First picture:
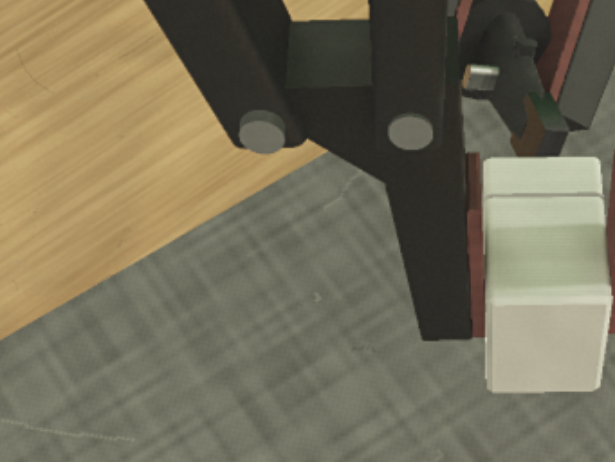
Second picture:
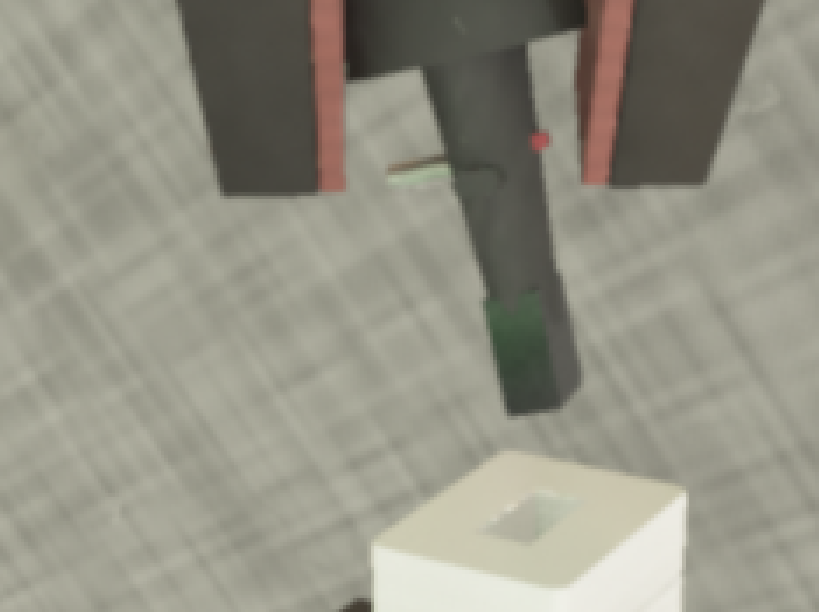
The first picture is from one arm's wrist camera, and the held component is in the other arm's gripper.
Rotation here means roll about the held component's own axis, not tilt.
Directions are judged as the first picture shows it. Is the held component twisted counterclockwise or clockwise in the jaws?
counterclockwise

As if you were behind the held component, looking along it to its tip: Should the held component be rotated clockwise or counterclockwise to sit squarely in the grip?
counterclockwise
